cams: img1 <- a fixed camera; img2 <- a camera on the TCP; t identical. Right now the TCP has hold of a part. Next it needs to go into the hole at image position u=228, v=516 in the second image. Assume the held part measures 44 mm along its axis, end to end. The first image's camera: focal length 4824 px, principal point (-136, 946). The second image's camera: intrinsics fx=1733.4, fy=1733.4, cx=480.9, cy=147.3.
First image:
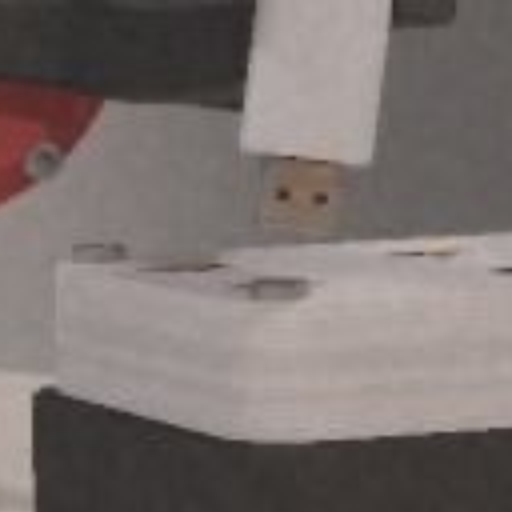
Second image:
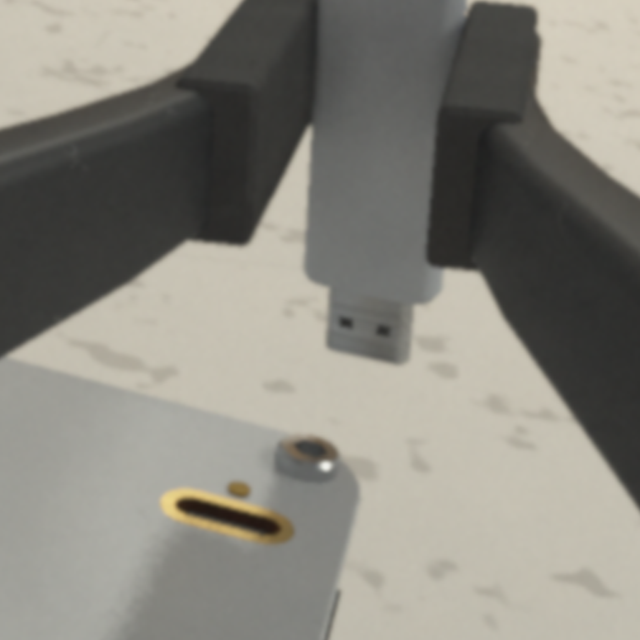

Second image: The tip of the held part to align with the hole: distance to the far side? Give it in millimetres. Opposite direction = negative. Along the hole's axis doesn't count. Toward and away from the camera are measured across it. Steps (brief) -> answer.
The second image: leading end at (367, 354), hole at (228, 516)
The first image: leading end at (295, 231), hole at (277, 285)
Let g be the gap along the axis, d the offset away from the second image's camera, and s the offset to the right in the second image
s ≈ 8.2 mm
In the second image it looks 17.1 mm out along the axis: 0.86 g + 0.5 d - 0.02 s = 17.1
In the first image it looks 5.3 mm out along the axis: 1.0 g - 0.08 d - 0.04 s = 5.3
Solving: g = 7.4 mm, d = 21.8 mm
Answer: -21.8

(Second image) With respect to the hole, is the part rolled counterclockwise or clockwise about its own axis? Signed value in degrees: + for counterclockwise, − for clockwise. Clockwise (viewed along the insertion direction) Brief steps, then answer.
Across its leading end, its midline runs from (326, 344) to (408, 363)
Matched to the hole, that would run from (323, 349) to (411, 358)
So it's rolled about 13° clockwise
Answer: -13

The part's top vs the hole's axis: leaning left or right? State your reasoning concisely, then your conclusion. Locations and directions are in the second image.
Leading end at (367, 354)
30 mm back along its center line: (389, 44)
If it were straight, that would be at (448, 50)
The difference has a component of 58.7 px left
At about 11.46 px/mm, that's 58.7 / 11.46 = 5.1 mm
Its top leans asin(5.1 / 30) = 10° that way, so its leading end points right
Answer: left

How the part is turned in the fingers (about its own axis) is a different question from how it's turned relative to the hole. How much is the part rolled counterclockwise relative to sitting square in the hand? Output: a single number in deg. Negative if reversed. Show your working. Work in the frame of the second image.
Across its leading end, its midline runs from (326, 344) to (408, 363)
Square in the fingers, that would run from (323, 349) to (411, 358)
So it's rolled about 13° clockwise
Answer: -13

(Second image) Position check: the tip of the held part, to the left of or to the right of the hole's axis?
right

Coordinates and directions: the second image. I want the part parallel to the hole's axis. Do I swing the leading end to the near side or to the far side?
near side
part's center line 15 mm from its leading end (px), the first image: (315, 76)
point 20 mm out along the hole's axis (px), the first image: (274, 88)
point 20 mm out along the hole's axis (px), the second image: (282, 297)
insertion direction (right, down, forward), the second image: [-0.26, 0.92, 0.29]
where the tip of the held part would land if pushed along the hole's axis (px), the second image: (348, 423)
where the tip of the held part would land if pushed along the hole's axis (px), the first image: (296, 306)

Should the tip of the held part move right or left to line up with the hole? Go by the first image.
left

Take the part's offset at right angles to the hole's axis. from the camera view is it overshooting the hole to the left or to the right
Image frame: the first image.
to the right

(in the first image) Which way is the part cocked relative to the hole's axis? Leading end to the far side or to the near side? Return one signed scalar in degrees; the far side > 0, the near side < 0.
-7

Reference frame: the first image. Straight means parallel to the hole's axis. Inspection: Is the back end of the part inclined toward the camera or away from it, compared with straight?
The back end is inclined 7° away from the camera.
